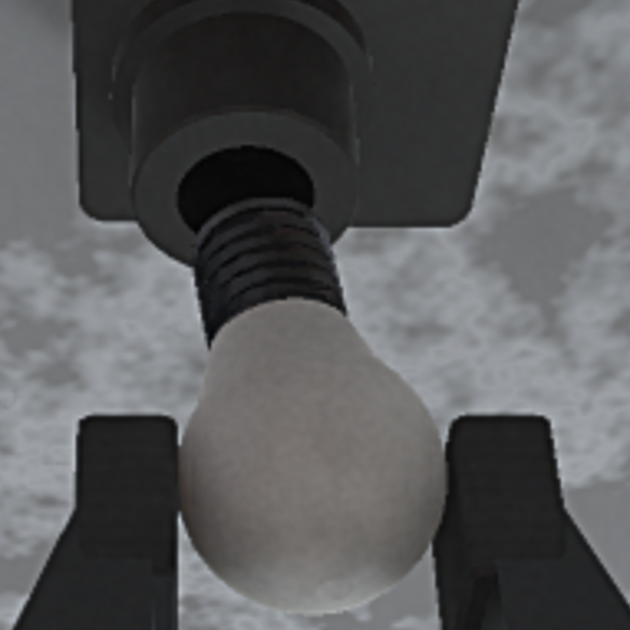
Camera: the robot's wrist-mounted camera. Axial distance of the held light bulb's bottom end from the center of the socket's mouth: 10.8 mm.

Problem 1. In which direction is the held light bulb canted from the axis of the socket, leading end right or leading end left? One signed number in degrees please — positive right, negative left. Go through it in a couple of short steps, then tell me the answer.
Leading end at (258, 245)
30 mm back along its center line: (321, 531)
If it were straight, that would be at (270, 534)
The difference has a component of 51.8 px right
At about 13.49 px/mm, that's 51.8 / 13.49 = 3.8 mm
Its tail end leans asin(3.8 / 30) = 7° that way, so its leading end points left
Final answer: -7
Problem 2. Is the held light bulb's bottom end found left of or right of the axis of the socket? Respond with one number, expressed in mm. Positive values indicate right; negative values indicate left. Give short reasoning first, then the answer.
Leading end at (258, 245), socket at (245, 199)
Gap along the axis ≈ 10.8 mm
Pushed straight in, it lands at (255, 158)
Its miss has a component of 11.0 px right
Scale that way ≈ 11.21 px/mm
Offset = 11.0 / 11.21 = 1.0 mm
Final answer: 1.0
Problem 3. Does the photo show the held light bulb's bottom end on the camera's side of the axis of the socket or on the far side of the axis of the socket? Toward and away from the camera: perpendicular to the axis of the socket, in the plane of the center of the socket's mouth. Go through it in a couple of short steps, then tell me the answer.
Leading end at (258, 245), socket at (245, 199)
Gap along the axis ≈ 10.8 mm
Pushed straight in, it lands at (255, 158)
Its miss has a component of 40.4 px towards the camera
Scale that way ≈ 8.44 px/mm
Offset = 40.4 / 8.44 = 4.8 mm
Final answer: Camera's side
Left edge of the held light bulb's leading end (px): (191, 254)
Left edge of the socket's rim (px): (176, 202)
